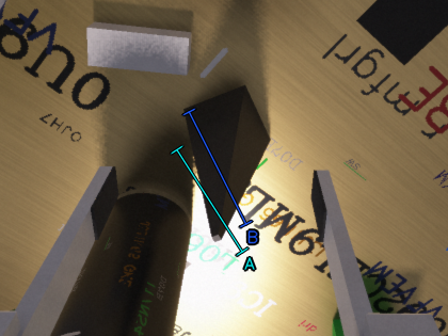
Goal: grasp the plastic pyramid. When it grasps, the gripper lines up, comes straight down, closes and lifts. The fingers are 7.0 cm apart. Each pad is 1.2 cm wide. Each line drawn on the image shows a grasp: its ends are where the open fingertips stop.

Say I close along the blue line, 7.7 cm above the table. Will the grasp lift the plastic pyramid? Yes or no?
Yes
